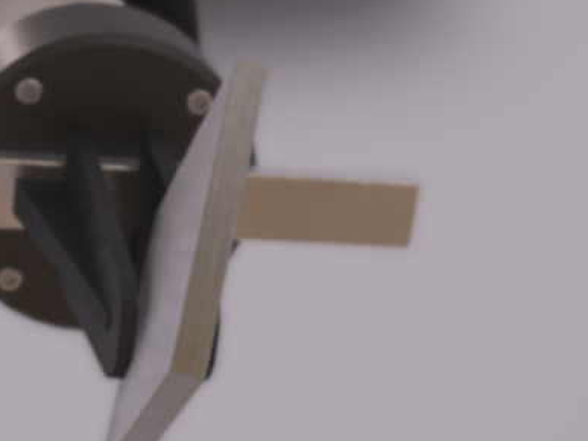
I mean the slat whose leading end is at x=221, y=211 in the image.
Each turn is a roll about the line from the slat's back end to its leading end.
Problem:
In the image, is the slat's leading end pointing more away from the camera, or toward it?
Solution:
toward
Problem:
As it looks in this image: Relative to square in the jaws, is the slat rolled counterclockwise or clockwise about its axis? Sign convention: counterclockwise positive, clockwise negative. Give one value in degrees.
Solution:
-14
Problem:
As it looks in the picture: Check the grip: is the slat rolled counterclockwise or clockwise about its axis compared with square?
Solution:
clockwise
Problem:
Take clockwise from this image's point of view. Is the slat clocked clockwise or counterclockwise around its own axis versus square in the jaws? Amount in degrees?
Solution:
clockwise, 14 deg
